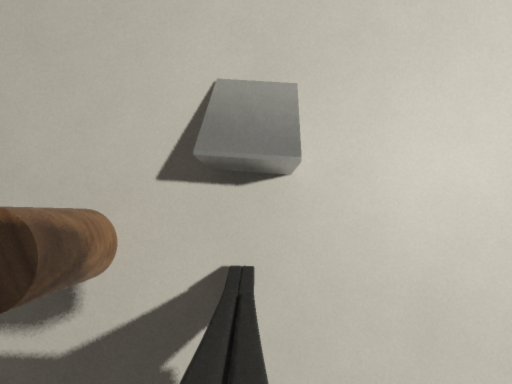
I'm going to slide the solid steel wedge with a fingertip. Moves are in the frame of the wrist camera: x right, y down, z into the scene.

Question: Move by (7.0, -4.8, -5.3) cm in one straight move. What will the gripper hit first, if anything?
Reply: Nothing

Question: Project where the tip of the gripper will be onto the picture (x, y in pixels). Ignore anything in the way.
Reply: (427, 197)

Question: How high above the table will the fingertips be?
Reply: 6.0 cm
